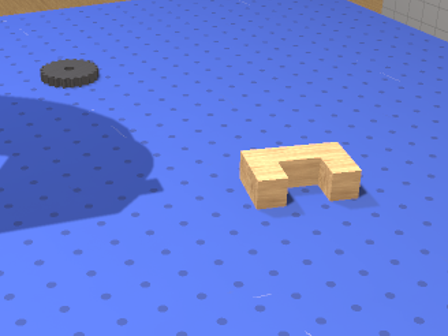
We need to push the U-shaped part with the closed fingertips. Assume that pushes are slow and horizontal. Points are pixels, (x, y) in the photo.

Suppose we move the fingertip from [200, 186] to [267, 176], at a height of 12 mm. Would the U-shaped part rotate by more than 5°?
No
